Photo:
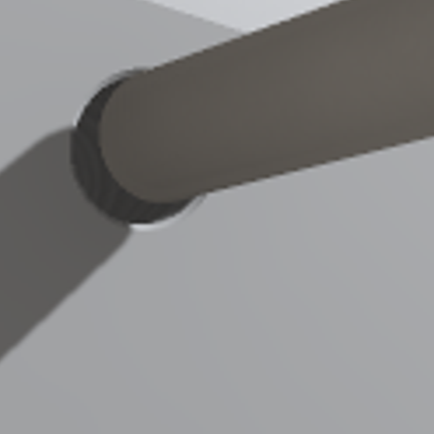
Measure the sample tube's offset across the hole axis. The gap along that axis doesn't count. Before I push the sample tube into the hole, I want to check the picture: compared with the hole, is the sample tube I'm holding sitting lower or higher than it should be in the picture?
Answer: higher

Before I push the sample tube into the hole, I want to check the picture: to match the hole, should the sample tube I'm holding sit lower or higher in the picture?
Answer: lower
